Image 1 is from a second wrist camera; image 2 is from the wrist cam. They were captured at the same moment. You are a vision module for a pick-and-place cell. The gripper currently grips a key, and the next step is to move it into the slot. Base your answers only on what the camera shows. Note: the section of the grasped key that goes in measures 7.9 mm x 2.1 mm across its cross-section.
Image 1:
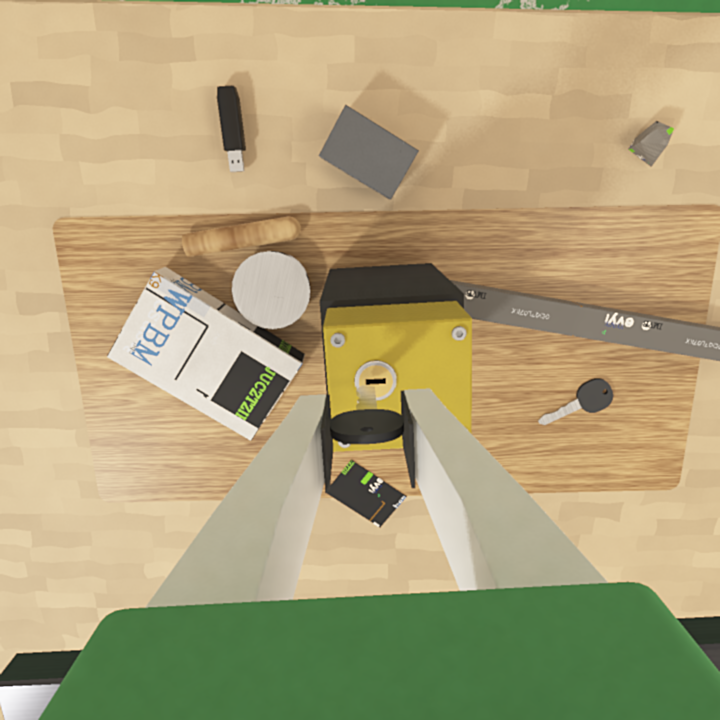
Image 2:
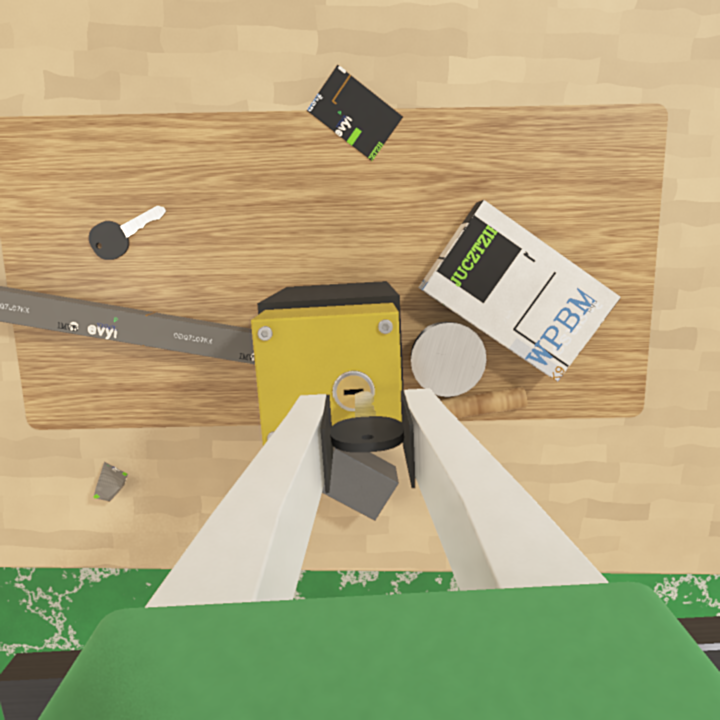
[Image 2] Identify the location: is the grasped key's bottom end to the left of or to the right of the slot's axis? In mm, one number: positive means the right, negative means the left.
5
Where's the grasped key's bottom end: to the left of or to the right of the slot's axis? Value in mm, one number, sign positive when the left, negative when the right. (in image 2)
-5
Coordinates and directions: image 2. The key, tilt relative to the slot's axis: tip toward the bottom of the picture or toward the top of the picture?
Up
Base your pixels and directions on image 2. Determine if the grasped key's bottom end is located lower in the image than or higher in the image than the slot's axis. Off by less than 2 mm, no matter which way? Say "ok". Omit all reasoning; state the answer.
ok
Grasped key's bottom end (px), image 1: (364, 387)
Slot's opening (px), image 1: (375, 381)
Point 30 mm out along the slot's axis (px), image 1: (378, 409)
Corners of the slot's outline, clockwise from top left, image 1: (365, 379), (385, 378), (386, 383), (365, 384)
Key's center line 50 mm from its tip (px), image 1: (367, 434)
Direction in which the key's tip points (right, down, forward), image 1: [-0.01, -0.24, 0.97]
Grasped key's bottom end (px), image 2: (365, 393)
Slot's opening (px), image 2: (353, 391)
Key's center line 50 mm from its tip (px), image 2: (367, 442)
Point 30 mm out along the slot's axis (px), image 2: (353, 413)
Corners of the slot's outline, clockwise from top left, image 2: (343, 389), (363, 388), (363, 394), (343, 395)
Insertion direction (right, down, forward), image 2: [-0.01, -0.20, 0.98]
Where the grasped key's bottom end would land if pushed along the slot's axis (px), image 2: (364, 390)
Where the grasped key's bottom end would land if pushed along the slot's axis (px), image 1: (364, 382)
